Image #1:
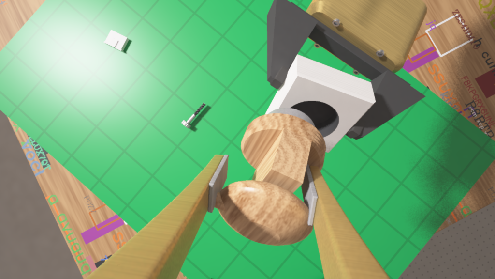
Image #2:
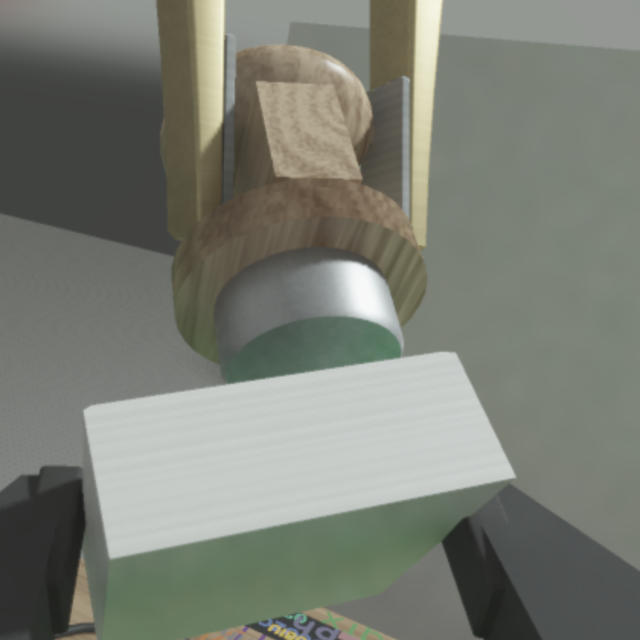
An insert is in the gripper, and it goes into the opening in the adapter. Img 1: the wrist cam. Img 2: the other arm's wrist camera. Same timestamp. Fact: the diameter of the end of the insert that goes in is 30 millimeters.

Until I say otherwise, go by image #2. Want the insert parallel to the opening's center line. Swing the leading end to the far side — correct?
Yes
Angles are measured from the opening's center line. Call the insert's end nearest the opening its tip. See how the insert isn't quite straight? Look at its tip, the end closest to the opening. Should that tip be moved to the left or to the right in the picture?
Right
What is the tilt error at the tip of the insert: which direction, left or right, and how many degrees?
Left, 8°
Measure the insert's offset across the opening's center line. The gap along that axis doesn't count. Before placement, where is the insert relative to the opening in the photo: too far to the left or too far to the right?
It's too far to the right.
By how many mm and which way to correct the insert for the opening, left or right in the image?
15 mm left
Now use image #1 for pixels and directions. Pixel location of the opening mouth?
(310, 121)
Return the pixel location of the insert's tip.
(289, 127)
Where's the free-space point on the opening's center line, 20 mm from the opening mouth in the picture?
(310, 146)
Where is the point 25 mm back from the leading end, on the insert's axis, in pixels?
(279, 161)
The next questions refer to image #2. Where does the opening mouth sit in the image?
(246, 465)
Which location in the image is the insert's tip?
(313, 368)
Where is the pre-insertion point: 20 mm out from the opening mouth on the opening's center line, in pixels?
(213, 354)
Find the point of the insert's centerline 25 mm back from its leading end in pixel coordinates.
(289, 253)
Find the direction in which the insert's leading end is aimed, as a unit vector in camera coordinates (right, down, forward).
[0.09, 0.80, -0.59]
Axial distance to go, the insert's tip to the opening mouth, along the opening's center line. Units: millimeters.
13 mm
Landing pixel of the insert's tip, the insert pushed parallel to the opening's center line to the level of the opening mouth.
(340, 442)
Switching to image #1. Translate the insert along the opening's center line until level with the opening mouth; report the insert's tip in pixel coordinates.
(290, 111)
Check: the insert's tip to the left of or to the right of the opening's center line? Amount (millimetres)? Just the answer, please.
12 mm left
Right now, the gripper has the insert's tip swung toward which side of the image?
Right
